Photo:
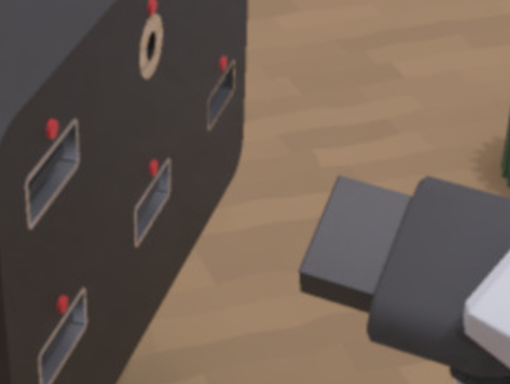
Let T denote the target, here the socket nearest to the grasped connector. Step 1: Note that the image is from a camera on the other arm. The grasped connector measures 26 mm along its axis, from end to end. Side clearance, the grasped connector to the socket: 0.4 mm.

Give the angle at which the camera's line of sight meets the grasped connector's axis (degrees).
79°

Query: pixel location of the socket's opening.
(53,172)

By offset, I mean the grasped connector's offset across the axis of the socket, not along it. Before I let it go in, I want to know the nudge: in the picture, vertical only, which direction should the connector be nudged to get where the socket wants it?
Up

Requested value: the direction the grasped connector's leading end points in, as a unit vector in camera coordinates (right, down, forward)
[-0.91, -0.28, 0.32]

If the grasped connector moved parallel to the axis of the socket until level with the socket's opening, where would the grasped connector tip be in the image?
(65,184)

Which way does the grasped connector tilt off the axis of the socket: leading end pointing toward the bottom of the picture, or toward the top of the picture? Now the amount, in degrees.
Up, 6°

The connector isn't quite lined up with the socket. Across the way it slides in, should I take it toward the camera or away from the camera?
toward

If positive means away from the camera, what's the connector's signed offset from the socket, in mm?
+4.5 mm

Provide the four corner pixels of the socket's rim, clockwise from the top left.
(75,122), (77,163), (30,225), (27,182)

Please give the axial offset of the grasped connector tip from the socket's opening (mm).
28.8 mm

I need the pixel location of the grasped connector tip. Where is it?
(318,233)

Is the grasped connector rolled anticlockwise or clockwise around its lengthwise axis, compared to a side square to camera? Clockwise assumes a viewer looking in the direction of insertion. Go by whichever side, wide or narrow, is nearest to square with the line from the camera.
Clockwise

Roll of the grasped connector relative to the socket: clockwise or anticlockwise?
Anticlockwise

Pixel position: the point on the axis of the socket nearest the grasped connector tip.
(313,221)

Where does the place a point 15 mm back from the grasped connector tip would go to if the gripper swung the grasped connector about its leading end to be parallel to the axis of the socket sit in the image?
(463,260)
